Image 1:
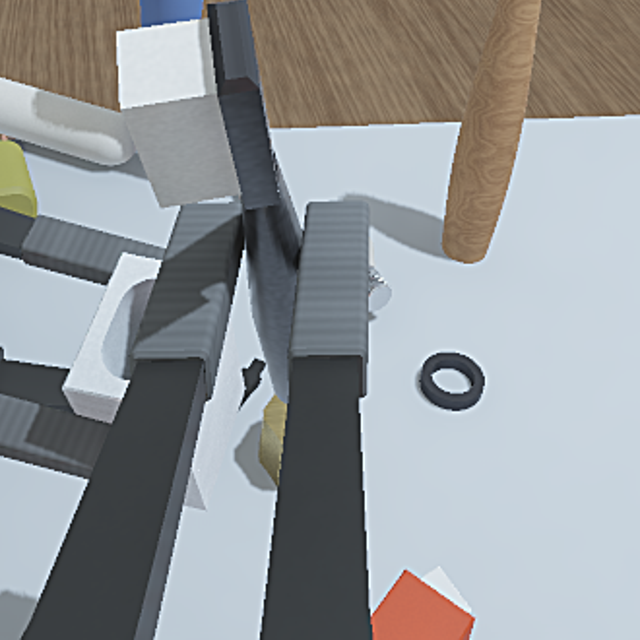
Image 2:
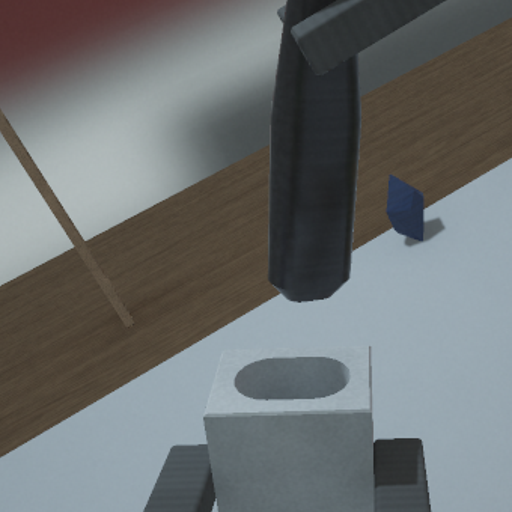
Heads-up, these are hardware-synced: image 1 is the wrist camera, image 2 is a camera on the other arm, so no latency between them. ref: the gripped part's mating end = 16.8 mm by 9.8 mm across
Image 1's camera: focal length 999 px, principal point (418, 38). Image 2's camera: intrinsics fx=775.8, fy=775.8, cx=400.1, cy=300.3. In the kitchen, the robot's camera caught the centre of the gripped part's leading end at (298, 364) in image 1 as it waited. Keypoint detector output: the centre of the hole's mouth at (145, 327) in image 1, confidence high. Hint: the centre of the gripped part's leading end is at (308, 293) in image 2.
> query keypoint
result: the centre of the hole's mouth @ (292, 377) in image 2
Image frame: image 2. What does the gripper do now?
Tilt the gripped part's back end 6° left, pivoting on its leading end. Roll it 24° clockwise, as seen from its back end. Move the gripped part 0.004 m left and 0.028 m toward the camera. Then push it straight in.

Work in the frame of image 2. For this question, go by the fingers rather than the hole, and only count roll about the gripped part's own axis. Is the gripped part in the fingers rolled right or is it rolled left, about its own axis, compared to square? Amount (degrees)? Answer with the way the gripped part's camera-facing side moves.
11° right
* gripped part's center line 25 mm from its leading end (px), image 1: (288, 314)
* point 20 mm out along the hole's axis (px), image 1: (126, 274)
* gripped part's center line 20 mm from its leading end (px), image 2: (312, 201)
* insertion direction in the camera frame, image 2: [0.00, 0.88, 0.48]
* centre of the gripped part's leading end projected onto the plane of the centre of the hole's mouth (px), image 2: (309, 296)
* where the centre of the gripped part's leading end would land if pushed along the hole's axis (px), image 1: (299, 366)

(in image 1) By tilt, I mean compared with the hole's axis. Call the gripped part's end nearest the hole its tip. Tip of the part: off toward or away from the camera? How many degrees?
Away, 5°
